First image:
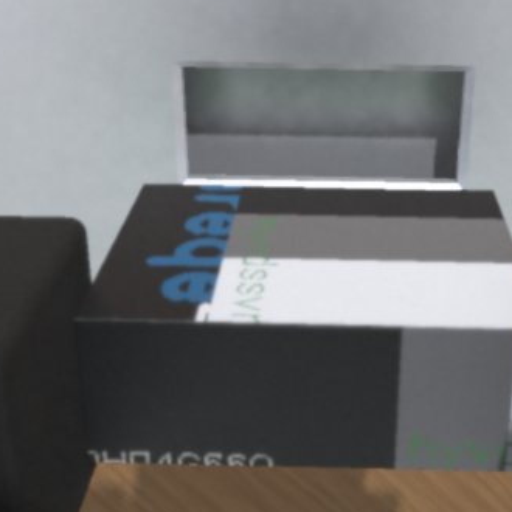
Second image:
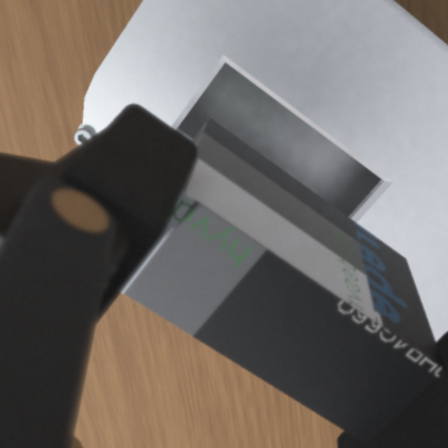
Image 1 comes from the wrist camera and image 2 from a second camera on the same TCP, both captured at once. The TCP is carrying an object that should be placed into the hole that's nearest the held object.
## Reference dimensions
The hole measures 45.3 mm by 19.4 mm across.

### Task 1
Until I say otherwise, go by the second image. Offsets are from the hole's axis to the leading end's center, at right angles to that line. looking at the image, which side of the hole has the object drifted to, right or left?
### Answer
right

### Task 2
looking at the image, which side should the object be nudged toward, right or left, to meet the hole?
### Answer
left

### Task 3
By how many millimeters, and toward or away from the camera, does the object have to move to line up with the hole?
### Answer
1.4 mm away from the camera.

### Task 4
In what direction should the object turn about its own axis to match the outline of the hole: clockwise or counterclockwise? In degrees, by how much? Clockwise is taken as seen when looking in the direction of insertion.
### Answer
0°

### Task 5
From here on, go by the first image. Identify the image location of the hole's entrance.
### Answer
(322, 129)

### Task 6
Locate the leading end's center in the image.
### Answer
(317, 245)

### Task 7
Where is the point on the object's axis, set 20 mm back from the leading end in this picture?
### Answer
(312, 335)

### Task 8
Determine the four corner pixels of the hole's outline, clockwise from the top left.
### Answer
(179, 69), (467, 73), (458, 187), (185, 182)

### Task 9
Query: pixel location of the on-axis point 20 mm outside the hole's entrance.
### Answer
(320, 176)

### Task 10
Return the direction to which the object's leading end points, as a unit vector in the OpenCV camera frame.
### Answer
[0.02, -0.38, 0.92]

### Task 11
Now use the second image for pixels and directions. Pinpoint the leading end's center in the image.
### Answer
(283, 224)

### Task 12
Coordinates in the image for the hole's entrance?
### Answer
(281, 157)

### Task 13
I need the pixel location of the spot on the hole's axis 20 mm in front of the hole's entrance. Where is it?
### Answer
(279, 191)

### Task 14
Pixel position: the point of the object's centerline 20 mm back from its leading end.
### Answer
(282, 285)

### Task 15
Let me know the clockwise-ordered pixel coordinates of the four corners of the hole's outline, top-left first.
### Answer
(224, 63), (385, 183), (331, 242), (174, 131)

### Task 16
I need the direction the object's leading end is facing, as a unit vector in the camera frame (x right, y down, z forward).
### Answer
[0.01, -0.37, 0.93]

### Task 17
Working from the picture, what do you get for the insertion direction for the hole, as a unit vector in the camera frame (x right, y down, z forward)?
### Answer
[0.01, -0.37, 0.93]

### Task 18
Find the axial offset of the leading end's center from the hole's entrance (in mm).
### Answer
38.1

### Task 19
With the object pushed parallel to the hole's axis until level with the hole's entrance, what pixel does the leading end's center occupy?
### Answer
(285, 152)

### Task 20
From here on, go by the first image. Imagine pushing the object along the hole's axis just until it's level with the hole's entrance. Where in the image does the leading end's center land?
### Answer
(322, 139)
